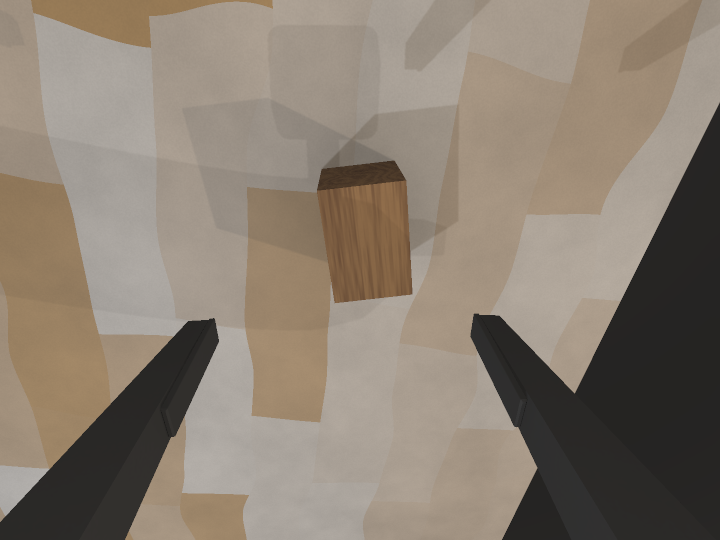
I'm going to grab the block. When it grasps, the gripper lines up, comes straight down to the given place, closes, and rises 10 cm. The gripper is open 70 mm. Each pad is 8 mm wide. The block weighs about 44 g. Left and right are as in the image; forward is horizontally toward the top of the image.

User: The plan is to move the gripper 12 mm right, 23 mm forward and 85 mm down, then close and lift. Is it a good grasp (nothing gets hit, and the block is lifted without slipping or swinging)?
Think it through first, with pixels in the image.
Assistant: Open fingertips: (291, 173) and (449, 172)
Their height above the table: 18 mm
Way in: clear.
The fingers overlap it by 22 mm from their tips.
Width at the pads: 34 mm
Once gripped, the pads press on it head-on.
Weight: about 44 g
Center of mass: (365, 229), 25 mm horizontally from the middle of where it's gripped
The pads can hold that.
Answer: Yes.
